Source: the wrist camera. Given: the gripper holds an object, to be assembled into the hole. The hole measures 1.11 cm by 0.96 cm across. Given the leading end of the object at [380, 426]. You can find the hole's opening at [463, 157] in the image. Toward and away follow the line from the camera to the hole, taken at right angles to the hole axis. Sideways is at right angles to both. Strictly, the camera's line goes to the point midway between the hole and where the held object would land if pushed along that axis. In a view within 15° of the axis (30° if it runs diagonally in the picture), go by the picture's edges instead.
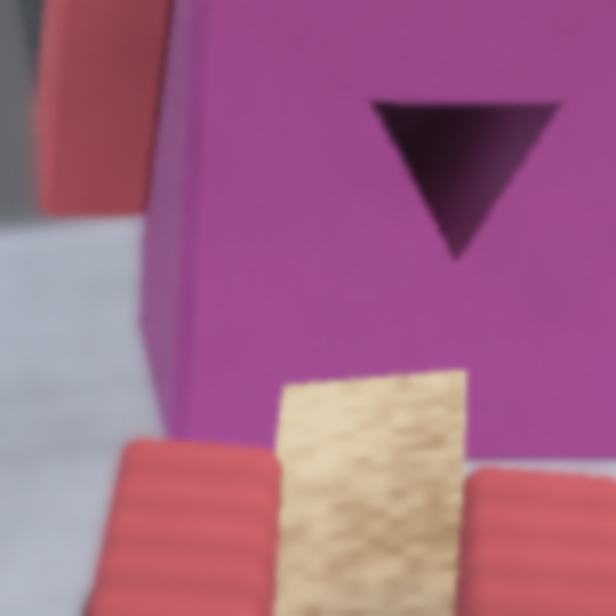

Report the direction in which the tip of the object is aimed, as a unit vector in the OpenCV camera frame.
[0.09, -0.25, 0.96]
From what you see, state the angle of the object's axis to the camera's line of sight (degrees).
27
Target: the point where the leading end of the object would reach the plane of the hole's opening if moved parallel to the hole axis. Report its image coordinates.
[309, 243]
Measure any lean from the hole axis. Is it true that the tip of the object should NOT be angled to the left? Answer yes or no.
no
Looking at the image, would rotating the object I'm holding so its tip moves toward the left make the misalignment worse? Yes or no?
No
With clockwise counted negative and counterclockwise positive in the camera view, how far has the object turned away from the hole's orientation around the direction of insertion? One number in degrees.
+10°
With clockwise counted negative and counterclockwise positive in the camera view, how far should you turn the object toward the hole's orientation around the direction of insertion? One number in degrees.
-10°
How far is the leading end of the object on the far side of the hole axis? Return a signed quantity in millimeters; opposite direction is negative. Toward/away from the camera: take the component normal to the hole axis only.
0.7
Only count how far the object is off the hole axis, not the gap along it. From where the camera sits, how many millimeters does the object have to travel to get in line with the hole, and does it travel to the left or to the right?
9.9 mm, to the right
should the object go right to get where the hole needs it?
yes
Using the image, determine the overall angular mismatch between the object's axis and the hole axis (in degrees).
11
